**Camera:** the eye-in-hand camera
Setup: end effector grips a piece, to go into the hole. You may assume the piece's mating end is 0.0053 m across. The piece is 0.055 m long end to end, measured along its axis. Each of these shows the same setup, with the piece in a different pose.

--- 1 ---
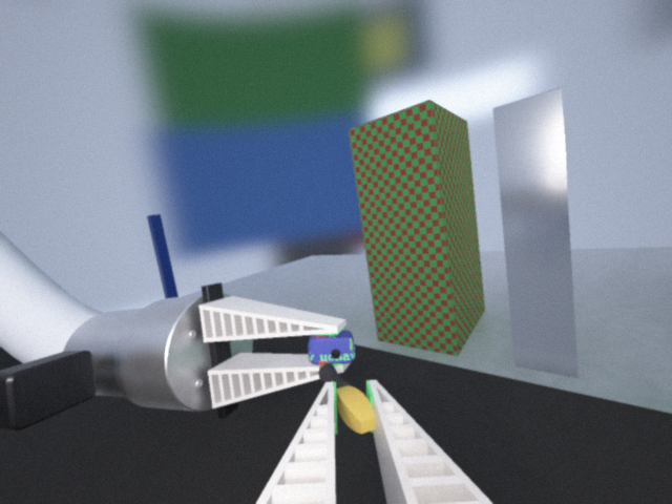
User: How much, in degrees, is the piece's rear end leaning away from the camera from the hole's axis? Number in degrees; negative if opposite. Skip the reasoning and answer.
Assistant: 0
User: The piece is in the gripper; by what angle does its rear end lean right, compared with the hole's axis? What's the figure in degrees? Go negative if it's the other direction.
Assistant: 21
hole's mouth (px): (335, 354)

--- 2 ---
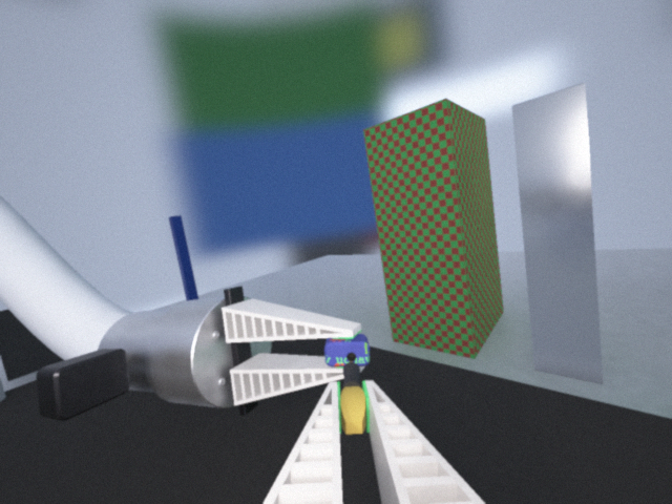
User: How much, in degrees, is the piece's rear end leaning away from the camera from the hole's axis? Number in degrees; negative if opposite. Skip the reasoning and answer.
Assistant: 0
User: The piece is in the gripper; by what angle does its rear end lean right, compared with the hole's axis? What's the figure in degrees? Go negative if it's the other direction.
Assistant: 0
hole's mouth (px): (351, 357)

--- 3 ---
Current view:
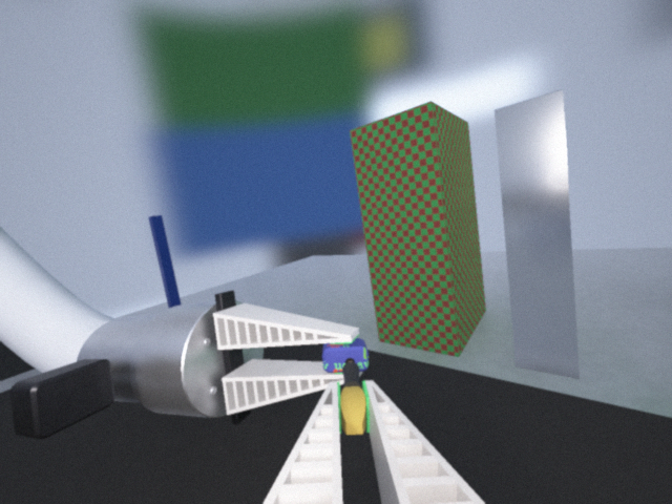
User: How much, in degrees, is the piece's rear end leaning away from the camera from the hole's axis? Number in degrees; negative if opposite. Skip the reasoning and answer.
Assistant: 0
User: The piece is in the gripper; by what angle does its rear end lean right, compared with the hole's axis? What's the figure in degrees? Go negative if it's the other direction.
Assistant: -2
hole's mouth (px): (350, 362)

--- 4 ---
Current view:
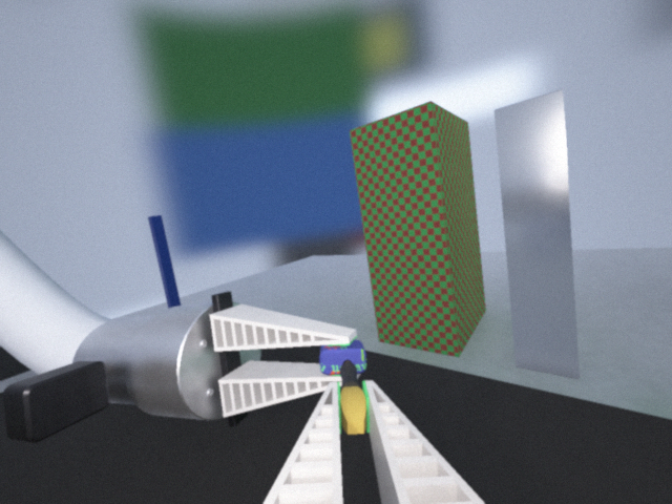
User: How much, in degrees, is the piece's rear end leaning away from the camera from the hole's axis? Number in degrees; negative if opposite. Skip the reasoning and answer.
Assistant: 0
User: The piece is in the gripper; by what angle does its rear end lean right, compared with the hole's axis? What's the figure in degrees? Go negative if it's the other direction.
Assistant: 0
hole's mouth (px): (347, 364)

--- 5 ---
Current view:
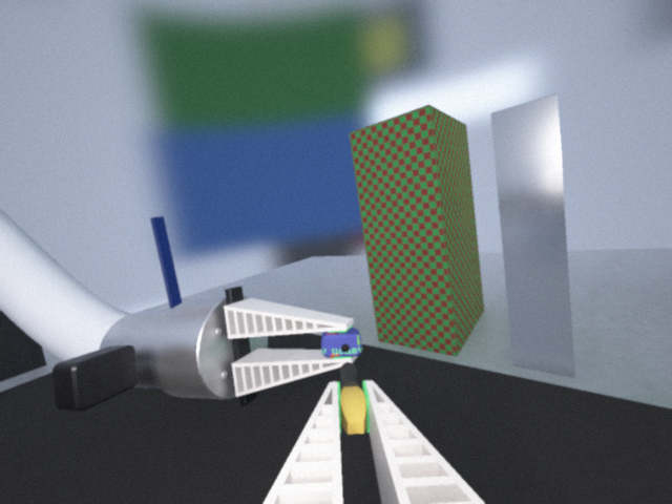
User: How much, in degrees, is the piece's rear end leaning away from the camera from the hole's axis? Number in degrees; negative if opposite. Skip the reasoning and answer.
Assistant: 0
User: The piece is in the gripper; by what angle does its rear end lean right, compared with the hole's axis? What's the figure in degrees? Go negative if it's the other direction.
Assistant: 0
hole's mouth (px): (345, 348)

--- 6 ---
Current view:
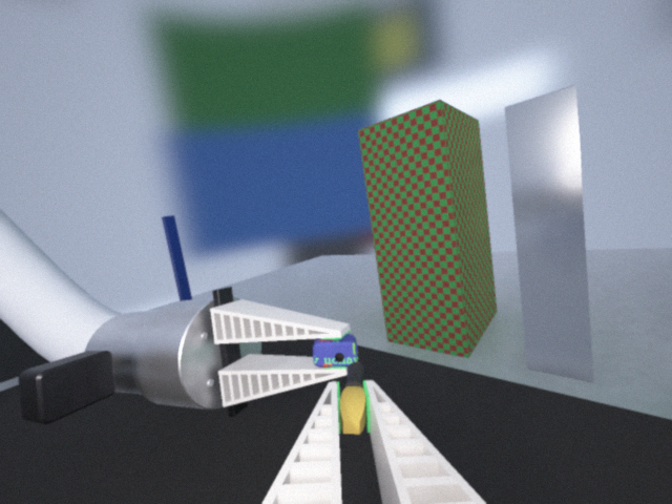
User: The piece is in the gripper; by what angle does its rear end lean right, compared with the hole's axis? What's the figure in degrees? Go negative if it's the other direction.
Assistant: -5
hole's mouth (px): (339, 357)
